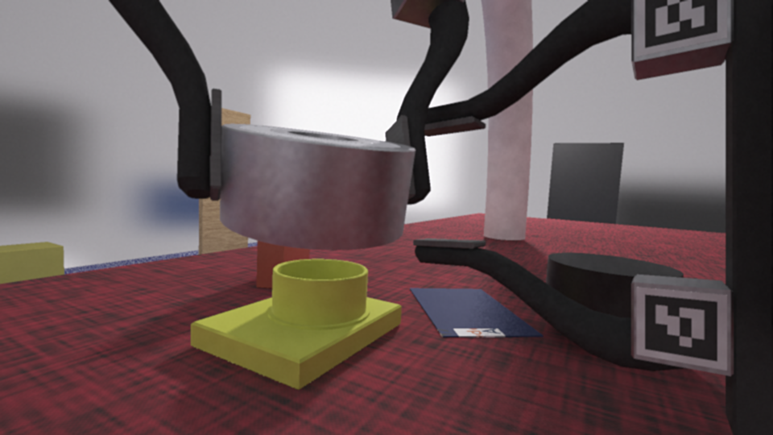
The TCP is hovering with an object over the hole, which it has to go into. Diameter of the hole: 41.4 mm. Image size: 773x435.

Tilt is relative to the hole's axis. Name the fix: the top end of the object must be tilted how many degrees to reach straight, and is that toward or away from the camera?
9.8 degrees away from the camera
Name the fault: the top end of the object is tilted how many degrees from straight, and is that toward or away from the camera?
9.8 degrees toward the camera
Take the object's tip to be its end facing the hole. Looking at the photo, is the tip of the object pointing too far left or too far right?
It's pointing too far left.
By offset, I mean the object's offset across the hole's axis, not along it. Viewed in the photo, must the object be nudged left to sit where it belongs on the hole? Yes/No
No
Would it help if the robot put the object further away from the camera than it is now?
Yes
